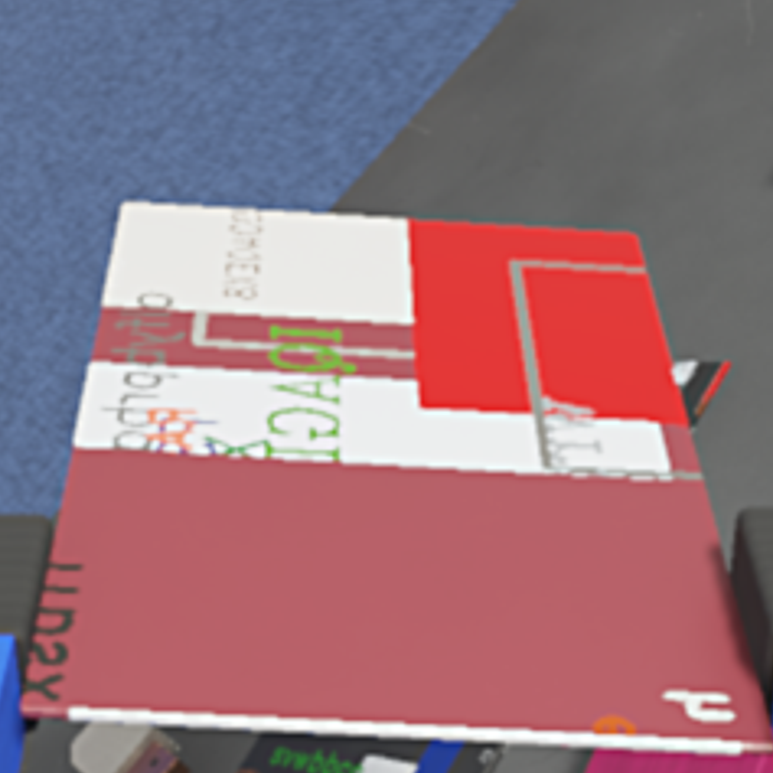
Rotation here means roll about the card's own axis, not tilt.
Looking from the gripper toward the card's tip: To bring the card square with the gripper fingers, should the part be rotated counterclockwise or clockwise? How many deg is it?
counterclockwise, 4°

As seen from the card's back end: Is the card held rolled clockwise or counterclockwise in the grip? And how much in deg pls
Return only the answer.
clockwise, 4°

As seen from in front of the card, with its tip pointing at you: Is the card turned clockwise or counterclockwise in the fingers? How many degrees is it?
counterclockwise, 4°
